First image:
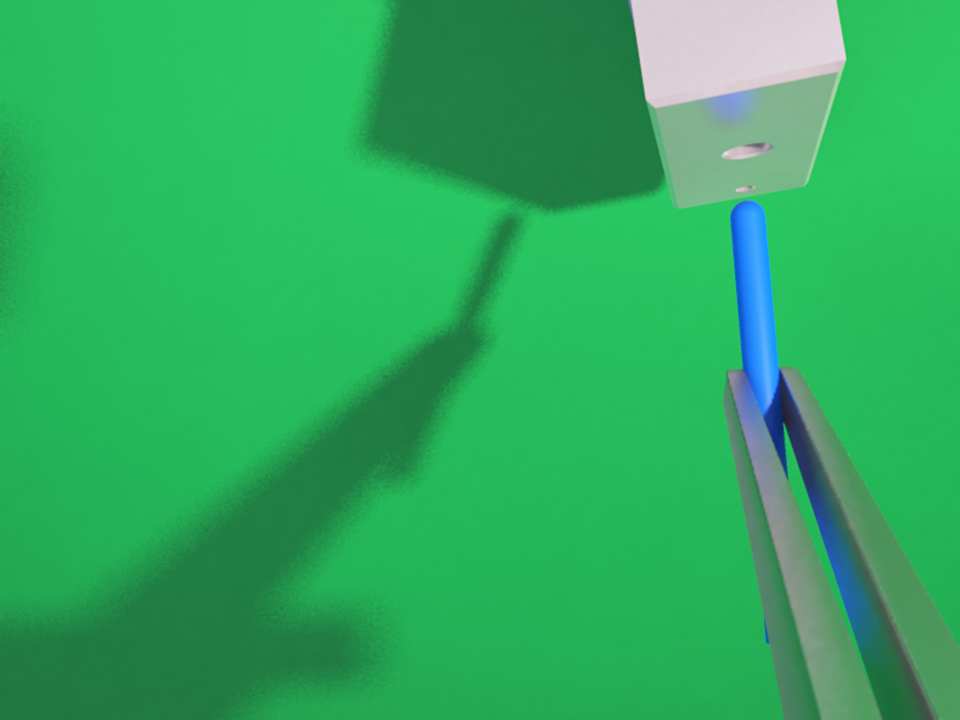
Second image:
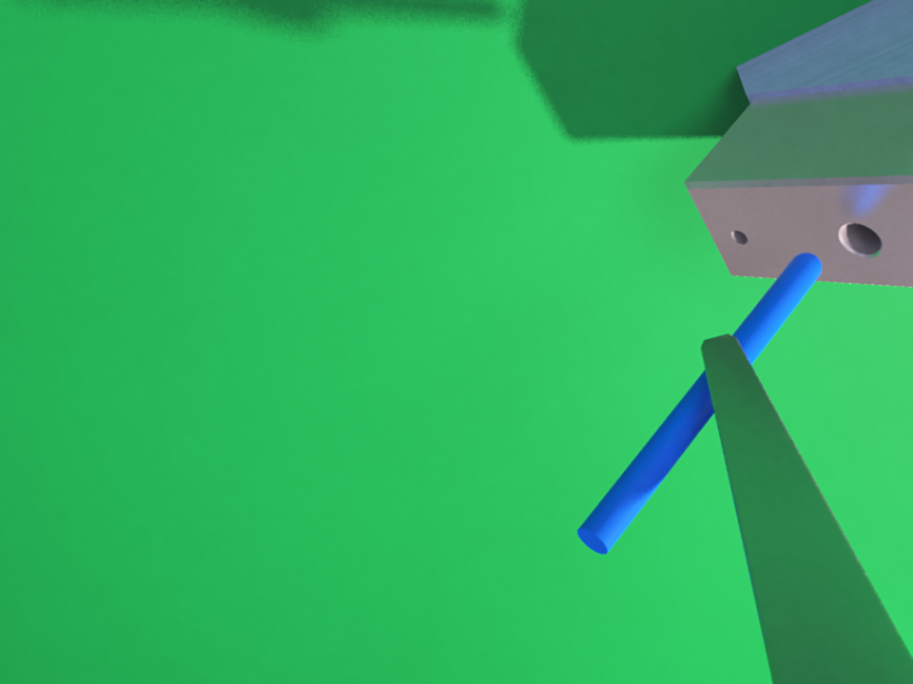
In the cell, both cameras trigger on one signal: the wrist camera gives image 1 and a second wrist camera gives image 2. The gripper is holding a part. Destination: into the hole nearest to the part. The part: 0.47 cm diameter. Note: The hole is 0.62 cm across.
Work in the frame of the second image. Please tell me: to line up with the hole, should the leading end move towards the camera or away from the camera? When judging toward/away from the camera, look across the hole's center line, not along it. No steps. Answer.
Towards

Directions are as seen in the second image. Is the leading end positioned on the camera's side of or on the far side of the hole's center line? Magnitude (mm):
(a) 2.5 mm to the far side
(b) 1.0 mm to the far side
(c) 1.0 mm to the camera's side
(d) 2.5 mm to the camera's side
a

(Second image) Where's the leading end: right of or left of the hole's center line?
Left

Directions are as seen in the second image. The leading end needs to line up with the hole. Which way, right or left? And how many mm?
4.1 mm right

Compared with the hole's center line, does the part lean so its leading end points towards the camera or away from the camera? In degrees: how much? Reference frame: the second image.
4° away
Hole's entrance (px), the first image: (748, 151)
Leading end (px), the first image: (746, 201)
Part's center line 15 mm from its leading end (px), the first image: (755, 307)
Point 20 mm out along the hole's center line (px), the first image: (771, 296)
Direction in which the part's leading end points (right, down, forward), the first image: [-0.05, -0.99, 0.12]
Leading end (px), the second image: (812, 258)
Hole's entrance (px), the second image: (860, 240)
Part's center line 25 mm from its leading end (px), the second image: (730, 364)
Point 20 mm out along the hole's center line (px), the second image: (795, 330)
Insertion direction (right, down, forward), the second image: [0.62, -0.69, 0.37]
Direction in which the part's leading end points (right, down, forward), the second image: [0.63, -0.64, 0.44]
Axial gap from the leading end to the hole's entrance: 5.7 mm
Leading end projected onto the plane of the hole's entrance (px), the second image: (830, 234)
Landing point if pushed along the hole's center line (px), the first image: (739, 161)

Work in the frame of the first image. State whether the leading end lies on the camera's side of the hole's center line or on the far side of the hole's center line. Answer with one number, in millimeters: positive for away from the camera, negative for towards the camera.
4.6
